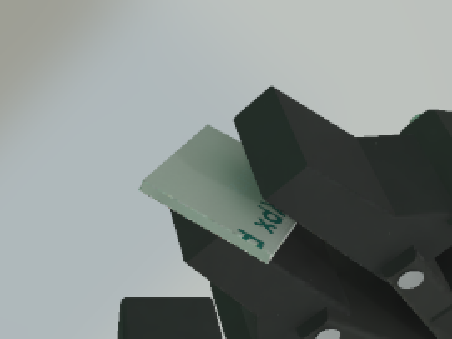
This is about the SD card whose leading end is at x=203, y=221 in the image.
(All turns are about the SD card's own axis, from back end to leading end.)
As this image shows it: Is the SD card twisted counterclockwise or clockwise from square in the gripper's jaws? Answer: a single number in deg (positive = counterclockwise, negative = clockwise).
22
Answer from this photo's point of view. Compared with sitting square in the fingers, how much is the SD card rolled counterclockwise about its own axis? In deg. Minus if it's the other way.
22
